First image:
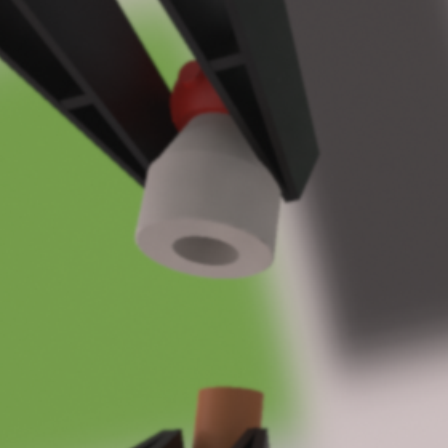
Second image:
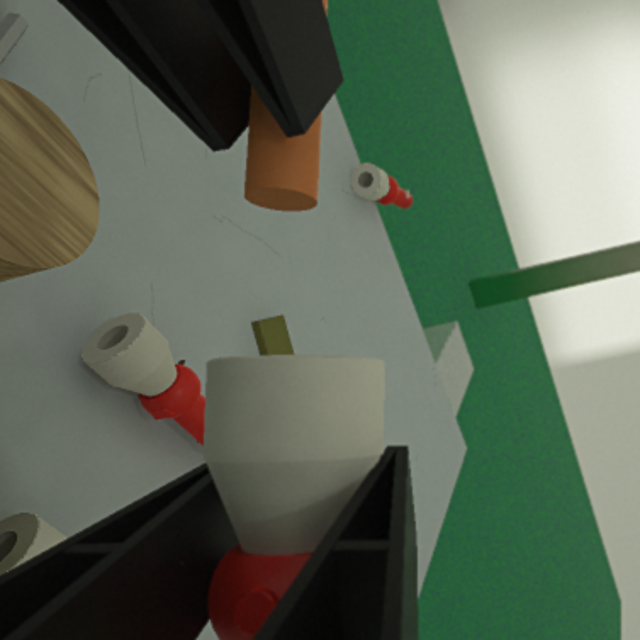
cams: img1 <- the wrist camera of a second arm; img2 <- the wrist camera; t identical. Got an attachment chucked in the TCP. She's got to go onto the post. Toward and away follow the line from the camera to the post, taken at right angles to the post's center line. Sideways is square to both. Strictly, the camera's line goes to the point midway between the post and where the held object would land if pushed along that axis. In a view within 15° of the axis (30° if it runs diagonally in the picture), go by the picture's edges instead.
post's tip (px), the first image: (231, 393)
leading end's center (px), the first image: (206, 251)
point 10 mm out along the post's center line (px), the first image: (237, 329)
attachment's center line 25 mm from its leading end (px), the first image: (226, 122)
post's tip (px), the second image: (281, 199)
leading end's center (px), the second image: (298, 360)
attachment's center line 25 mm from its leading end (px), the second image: (295, 567)
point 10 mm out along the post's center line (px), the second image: (277, 271)
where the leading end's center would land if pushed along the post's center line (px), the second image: (307, 190)
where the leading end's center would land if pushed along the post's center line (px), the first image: (189, 391)
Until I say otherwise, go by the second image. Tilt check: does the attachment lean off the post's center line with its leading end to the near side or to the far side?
near side
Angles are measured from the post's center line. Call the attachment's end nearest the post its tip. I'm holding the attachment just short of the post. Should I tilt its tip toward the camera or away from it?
Away from the camera.
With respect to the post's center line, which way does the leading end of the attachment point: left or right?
left
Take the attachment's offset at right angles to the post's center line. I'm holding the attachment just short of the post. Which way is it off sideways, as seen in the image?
Right.
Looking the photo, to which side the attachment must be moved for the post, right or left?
Left
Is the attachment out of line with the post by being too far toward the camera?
Yes
